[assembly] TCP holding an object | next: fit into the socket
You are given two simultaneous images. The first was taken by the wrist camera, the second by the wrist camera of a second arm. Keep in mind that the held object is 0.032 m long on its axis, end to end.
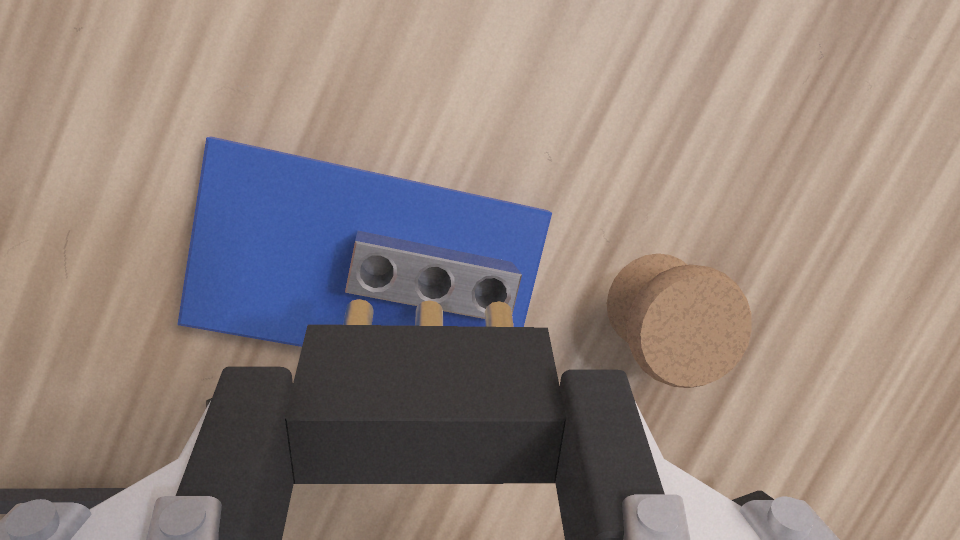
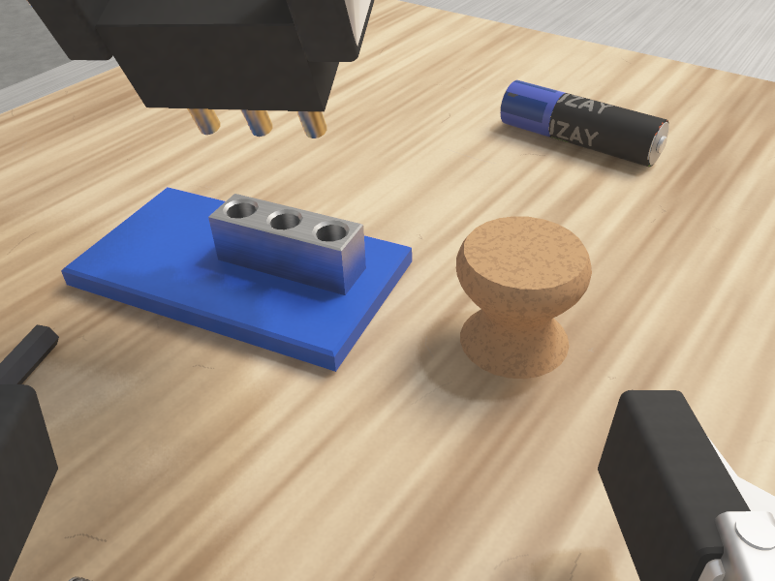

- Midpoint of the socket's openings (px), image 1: [434, 283]
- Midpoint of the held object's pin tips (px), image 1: [429, 311]
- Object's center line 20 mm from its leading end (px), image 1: [427, 391]
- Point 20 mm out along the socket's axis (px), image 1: [441, 310]
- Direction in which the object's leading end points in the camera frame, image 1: [-0.05, -0.56, 0.83]
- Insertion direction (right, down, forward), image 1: [-0.12, -0.22, 0.97]
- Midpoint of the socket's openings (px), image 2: [284, 219]
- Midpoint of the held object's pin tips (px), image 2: [261, 128]
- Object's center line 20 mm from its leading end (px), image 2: [227, 54]
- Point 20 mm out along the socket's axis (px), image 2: [273, 140]
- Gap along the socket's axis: 22 mm
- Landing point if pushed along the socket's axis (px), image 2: [275, 216]
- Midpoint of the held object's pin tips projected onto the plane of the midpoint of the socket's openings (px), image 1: [423, 281]
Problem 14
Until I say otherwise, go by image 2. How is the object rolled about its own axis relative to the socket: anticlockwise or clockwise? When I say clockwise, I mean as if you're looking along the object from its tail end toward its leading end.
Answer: Anticlockwise
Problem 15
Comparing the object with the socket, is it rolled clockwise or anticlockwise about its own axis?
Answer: Anticlockwise
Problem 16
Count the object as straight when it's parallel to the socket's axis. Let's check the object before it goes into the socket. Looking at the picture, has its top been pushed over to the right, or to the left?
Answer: Left
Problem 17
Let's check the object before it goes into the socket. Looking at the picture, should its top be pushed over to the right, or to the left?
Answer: Right
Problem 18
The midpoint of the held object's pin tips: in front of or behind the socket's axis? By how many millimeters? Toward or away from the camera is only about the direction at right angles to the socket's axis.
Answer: 1 mm behind
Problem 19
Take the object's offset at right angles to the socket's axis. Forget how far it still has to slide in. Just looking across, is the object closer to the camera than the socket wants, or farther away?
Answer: farther away
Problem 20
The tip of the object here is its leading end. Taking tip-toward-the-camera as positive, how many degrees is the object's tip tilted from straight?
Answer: -18.2 degrees
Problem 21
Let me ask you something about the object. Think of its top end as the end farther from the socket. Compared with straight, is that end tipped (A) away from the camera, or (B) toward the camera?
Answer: B
